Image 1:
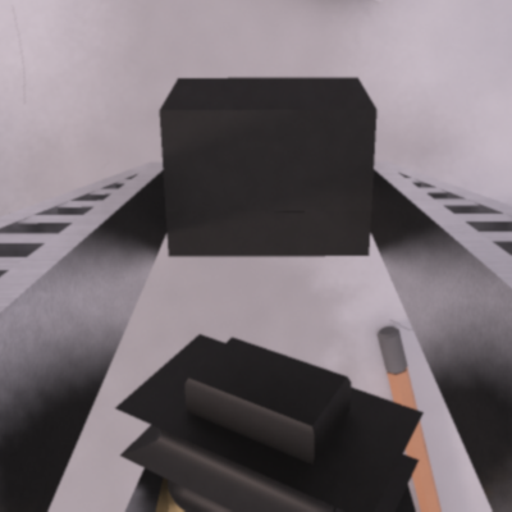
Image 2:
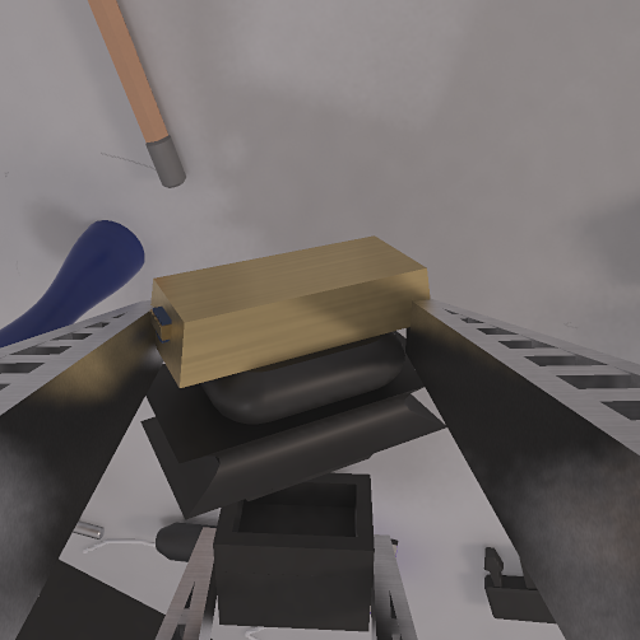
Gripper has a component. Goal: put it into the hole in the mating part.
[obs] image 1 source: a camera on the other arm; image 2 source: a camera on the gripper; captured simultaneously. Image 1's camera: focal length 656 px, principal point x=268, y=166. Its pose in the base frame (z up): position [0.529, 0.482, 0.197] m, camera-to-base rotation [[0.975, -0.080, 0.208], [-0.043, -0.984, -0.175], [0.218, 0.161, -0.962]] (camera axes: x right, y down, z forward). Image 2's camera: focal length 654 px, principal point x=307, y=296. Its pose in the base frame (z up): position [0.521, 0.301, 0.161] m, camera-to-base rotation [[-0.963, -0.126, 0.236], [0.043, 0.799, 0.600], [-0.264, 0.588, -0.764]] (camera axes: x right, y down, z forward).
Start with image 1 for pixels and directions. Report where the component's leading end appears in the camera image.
x=268, y=377

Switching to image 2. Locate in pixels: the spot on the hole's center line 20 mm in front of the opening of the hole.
x=296, y=445

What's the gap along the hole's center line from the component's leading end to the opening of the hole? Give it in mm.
28.3 mm

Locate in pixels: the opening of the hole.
x=296, y=506

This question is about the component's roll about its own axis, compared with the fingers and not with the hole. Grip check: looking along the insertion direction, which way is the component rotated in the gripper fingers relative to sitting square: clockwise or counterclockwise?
Counterclockwise

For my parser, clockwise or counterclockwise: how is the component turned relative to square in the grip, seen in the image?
counterclockwise

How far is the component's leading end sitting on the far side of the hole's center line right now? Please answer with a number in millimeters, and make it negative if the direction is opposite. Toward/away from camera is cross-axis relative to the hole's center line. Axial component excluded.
-13.1

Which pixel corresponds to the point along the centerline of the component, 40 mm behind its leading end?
x=292, y=293

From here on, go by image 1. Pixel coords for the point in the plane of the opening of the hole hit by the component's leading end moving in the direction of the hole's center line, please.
x=267, y=256

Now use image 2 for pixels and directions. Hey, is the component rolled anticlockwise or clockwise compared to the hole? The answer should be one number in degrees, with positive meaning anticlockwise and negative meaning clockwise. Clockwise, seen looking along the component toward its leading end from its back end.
30

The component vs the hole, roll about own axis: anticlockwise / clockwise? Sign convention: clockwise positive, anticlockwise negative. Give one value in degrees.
-30

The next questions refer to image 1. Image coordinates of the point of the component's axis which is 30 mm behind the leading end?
x=268, y=488

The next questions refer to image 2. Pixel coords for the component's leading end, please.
x=293, y=455

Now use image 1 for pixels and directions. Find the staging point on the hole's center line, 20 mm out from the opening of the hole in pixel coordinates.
x=269, y=308

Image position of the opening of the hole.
x=268, y=227

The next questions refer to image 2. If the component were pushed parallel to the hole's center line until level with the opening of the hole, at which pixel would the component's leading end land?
x=294, y=547
